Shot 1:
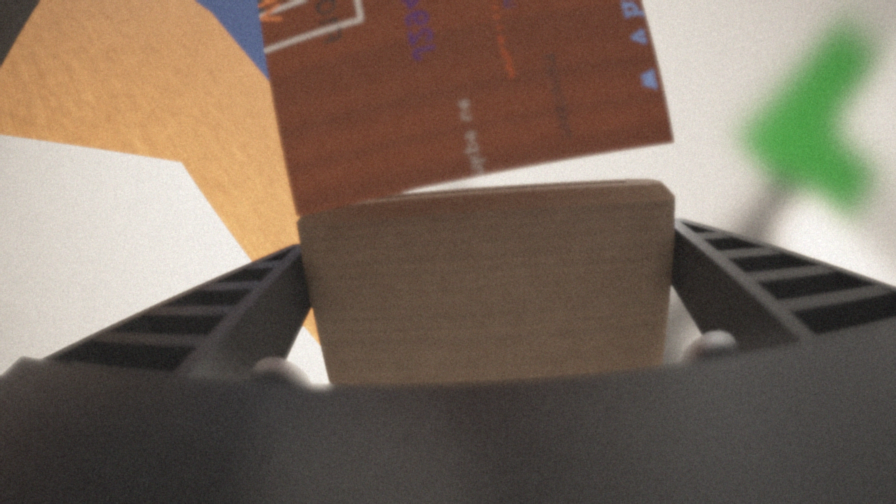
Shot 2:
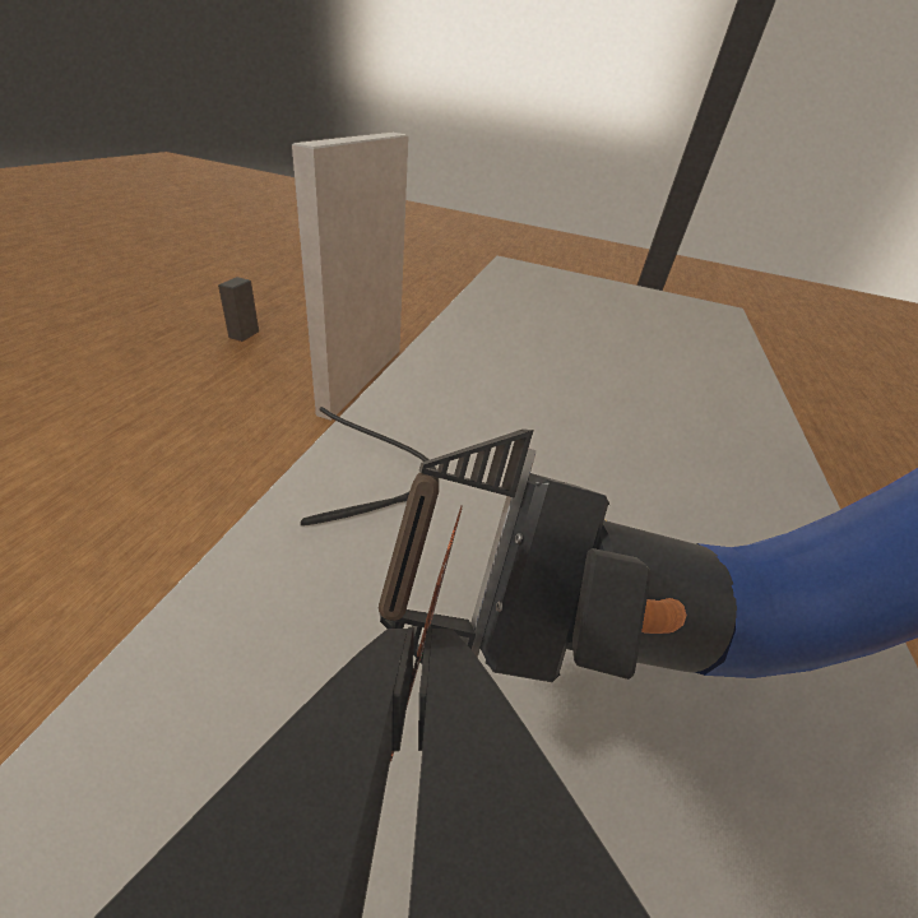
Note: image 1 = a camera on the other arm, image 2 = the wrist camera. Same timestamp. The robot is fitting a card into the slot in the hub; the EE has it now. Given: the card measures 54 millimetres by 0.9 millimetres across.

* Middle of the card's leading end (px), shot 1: (485, 175)
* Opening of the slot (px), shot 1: (472, 190)
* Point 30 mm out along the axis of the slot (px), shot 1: (456, 19)
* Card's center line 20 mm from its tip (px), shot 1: (454, 32)
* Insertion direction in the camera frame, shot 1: [0.09, 0.96, 0.28]
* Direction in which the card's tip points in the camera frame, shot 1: [0.20, 0.96, 0.17]
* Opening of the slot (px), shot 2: (406, 554)
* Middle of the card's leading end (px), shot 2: (446, 561)
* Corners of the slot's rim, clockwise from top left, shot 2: (420, 495), (425, 497), (393, 611), (388, 610)
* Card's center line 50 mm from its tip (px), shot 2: (431, 613)
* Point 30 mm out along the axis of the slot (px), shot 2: (401, 573)
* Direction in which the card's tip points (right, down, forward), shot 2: [0.08, -0.14, 0.99]
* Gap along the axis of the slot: 4.5 mm
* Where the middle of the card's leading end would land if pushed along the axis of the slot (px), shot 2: (446, 559)
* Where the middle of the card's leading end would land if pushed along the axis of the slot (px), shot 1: (488, 209)
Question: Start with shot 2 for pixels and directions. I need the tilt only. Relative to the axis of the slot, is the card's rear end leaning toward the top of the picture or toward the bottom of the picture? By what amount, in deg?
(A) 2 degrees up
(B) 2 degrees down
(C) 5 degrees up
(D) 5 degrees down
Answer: D
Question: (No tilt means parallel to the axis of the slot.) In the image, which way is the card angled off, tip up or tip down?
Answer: Tip up
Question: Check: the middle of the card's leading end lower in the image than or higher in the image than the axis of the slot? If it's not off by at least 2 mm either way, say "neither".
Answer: Lower
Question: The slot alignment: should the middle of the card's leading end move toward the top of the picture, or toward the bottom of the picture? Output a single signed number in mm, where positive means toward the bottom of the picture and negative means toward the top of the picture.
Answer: -2.5
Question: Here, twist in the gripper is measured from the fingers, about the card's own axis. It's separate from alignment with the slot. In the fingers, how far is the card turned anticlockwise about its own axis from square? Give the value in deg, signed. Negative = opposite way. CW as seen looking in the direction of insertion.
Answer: -14
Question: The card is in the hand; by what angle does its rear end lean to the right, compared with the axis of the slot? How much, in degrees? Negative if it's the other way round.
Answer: -7
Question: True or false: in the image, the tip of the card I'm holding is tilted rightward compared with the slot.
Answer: True
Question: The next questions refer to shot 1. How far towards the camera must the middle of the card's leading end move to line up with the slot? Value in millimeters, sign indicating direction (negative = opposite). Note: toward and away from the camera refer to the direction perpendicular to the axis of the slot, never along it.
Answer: -18.1
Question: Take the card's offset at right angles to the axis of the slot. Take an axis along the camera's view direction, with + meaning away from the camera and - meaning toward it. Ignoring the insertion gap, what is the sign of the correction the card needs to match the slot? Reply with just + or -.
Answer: +
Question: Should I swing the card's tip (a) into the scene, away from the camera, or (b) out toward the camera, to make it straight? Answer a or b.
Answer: a
